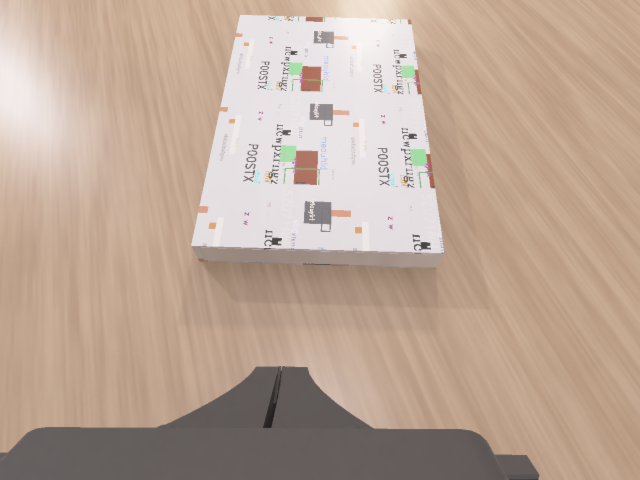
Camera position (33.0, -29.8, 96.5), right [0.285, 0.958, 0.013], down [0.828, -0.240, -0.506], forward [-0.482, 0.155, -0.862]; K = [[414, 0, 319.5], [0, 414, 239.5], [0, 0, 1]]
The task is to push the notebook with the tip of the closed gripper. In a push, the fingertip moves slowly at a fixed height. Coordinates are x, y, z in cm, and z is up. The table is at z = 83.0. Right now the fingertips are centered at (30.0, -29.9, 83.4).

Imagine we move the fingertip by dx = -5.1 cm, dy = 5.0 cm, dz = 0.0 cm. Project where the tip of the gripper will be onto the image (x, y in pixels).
(375, 206)

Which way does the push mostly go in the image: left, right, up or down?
up

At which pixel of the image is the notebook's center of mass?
(322, 121)

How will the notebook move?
It slides, and turns counterclockwise by about 10° (seen from above).
